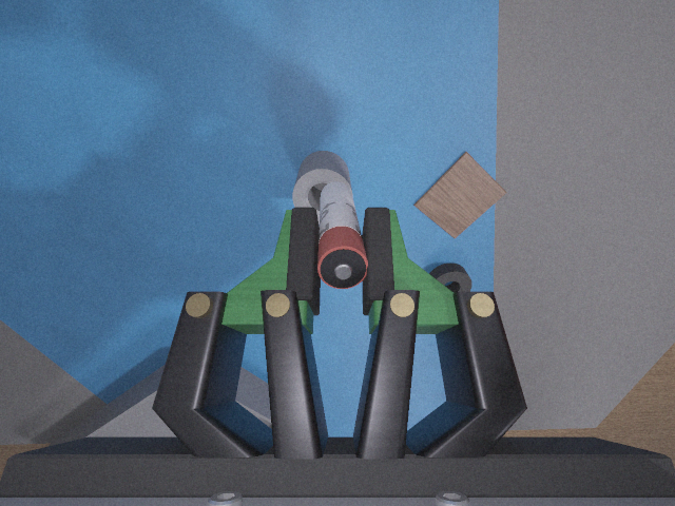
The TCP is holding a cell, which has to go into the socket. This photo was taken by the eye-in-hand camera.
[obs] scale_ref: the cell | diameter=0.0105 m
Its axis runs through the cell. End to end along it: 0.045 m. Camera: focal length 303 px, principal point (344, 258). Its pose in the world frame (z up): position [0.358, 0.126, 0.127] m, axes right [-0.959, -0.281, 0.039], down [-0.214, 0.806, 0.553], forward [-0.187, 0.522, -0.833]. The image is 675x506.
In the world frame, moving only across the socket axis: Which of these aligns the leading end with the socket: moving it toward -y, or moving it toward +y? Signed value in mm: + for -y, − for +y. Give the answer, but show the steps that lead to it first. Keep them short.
Move to the right ≈ -4.6 mm, along [-0.97, -0.25, 0.00]
Move away from the viewer ≈ 4.6 mm, along [-0.25, 0.97, 0.00]
y: -4.6 × -0.25 + 4.6 × 0.97 = 5.6 mm
So: -5.6

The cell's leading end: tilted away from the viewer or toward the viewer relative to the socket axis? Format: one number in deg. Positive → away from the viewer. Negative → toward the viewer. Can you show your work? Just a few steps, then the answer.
If it were straight, the cell would be seen about 22° from end-on
It's seen about 19° from end-on
Its tail end leans 22 - 19 = 3° toward the viewer, so its leading end points away from the viewer
So: +3

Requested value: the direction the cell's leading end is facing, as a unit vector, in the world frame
[0.00, 0.05, -1.00]

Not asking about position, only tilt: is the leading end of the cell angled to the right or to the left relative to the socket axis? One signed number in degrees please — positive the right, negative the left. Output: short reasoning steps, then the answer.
Leading end at (336, 197)
30 mm back along its center line: (340, 238)
If it were straight, that would be at (338, 243)
The difference has a component of 1.8 px to the right
At about 4.07 px/mm, that's 1.8 / 4.07 = 0.4 mm
Its tail end leans asin(0.4 / 30) = 1° that way, so its leading end points to the left
So: -1

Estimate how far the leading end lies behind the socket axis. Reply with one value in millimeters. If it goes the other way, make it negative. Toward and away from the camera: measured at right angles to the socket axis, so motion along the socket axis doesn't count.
-4.6

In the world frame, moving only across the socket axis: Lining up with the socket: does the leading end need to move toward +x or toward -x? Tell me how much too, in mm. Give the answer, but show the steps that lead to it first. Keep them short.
Move to the right ≈ -4.6 mm, along [-0.97, -0.25, 0.00]
Move away from the viewer ≈ 4.6 mm, along [-0.25, 0.97, 0.00]
x: -4.6 × -0.97 + 4.6 × -0.25 = 3.3 mm
So: +x, 3.3 mm

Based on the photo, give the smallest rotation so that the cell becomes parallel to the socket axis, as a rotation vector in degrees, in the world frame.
[-3, 0, 0]

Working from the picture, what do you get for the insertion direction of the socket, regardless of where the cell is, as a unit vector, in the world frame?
[0.00, 0.00, -1.00]

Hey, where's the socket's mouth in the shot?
(322, 198)

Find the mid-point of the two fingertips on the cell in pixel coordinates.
(341, 225)

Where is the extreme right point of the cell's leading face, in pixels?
(351, 197)

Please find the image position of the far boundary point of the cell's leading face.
(336, 211)

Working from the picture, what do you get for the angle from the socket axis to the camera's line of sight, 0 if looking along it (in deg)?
22°

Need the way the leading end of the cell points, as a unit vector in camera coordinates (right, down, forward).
[-0.06, -0.51, 0.86]

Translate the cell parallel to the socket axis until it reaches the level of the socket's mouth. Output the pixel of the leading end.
(335, 186)
